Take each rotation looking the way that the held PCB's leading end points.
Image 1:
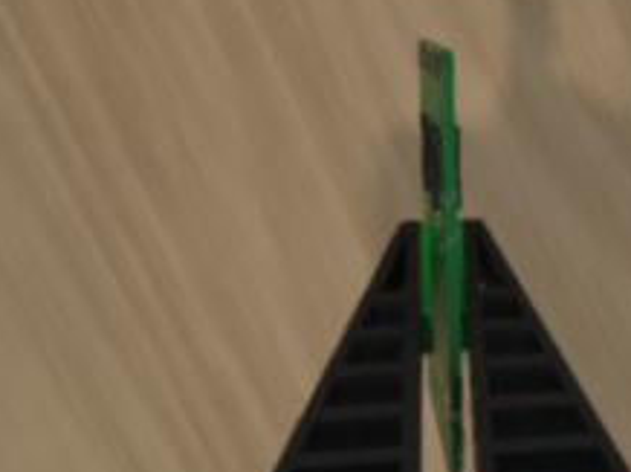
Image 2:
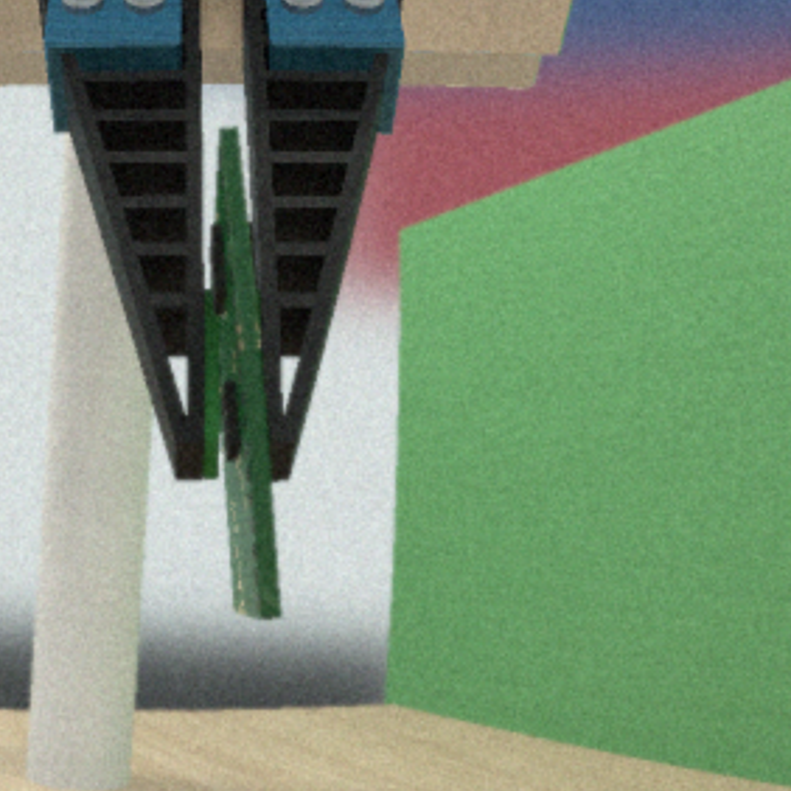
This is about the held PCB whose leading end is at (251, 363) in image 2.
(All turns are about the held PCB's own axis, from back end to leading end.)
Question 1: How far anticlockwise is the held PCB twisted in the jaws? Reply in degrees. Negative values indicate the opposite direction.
-5
